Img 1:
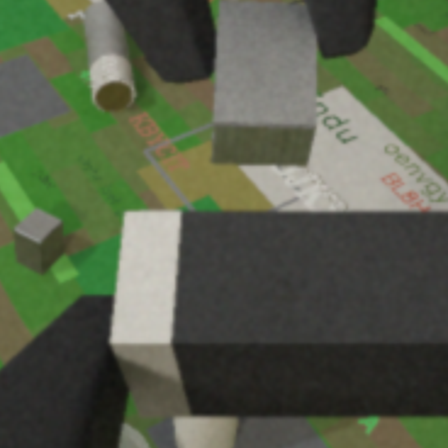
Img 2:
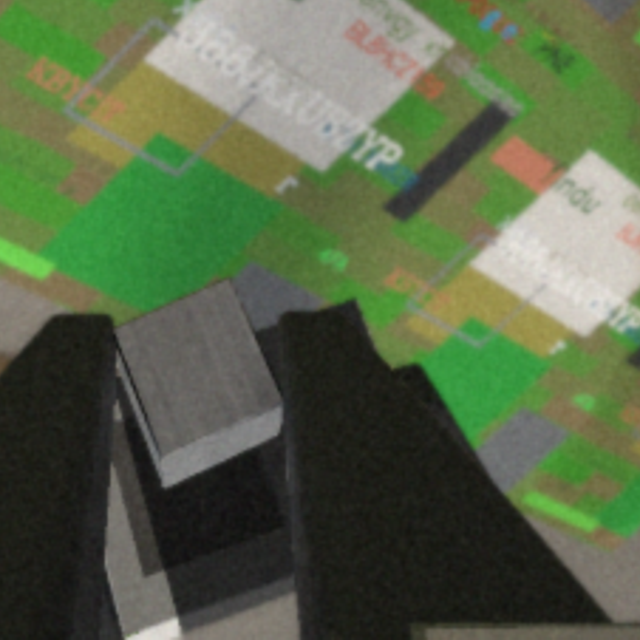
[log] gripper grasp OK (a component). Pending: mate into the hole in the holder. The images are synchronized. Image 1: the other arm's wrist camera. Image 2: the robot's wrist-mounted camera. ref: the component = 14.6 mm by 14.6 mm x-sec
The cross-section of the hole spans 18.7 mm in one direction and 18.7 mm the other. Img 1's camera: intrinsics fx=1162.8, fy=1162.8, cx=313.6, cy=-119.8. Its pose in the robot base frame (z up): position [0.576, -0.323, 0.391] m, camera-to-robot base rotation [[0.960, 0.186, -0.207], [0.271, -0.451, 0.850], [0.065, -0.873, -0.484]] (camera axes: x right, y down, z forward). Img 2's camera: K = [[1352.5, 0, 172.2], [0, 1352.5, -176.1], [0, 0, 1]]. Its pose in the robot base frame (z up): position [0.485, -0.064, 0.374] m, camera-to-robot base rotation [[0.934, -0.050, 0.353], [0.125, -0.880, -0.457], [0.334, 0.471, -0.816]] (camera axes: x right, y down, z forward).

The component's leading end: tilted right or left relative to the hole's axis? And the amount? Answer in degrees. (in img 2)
left, 0.8°
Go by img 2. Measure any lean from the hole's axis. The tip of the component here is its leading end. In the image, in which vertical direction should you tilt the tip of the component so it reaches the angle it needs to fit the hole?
Down
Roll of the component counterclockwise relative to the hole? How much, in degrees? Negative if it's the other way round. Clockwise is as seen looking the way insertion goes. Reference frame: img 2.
5.5
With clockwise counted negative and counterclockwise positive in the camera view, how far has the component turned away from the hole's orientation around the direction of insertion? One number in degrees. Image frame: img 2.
+5.5°
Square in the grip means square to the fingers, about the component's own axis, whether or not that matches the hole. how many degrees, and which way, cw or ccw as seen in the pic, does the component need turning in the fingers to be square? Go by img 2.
22.8° cw
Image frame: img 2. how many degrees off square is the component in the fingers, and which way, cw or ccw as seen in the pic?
22.8° ccw
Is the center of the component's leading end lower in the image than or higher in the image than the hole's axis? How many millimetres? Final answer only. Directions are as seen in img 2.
higher, 4.4 mm
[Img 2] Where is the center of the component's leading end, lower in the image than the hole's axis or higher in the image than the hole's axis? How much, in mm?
higher, 4.4 mm
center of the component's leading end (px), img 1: (262, 147)
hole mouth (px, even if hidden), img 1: (241, 257)
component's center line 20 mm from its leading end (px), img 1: (264, 25)
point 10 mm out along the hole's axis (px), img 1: (244, 187)
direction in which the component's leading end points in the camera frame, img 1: [0.01, 0.81, -0.59]
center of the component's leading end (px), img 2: (196, 401)
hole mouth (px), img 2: (192, 474)
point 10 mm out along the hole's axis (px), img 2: (191, 456)
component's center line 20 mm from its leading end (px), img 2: (196, 364)
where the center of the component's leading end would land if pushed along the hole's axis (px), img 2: (198, 437)
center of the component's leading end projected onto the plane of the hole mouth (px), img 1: (258, 269)
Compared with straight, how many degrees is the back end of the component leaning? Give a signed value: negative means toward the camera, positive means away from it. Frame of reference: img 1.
-3.8°
